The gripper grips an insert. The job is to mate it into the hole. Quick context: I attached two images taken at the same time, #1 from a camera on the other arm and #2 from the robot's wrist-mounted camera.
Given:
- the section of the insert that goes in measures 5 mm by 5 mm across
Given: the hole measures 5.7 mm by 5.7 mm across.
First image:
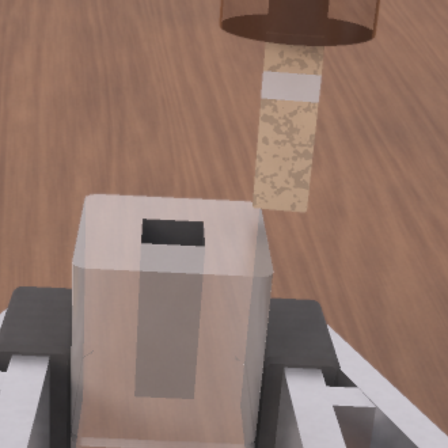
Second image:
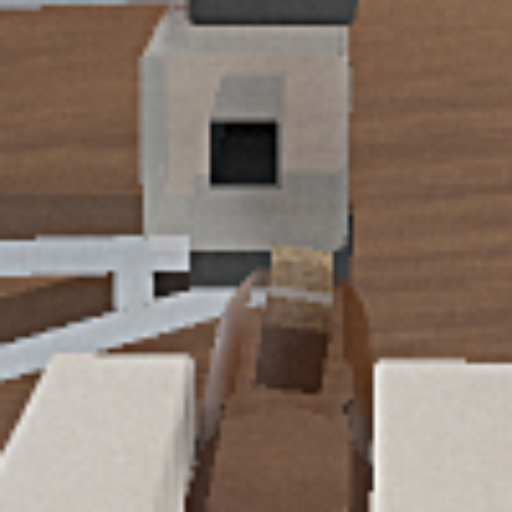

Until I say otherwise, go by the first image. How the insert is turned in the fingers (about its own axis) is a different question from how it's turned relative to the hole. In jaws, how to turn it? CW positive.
-8°

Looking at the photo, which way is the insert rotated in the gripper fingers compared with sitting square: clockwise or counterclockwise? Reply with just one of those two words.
clockwise

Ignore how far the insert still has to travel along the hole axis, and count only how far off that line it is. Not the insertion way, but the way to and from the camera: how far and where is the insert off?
5.4 mm too far from the camera

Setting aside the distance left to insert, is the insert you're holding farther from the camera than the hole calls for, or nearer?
Farther

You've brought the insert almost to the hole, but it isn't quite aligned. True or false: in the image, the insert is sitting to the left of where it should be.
False

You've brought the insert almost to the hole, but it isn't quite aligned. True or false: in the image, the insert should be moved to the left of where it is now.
True

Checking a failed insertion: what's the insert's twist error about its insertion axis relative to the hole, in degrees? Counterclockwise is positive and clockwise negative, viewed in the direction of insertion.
-8°
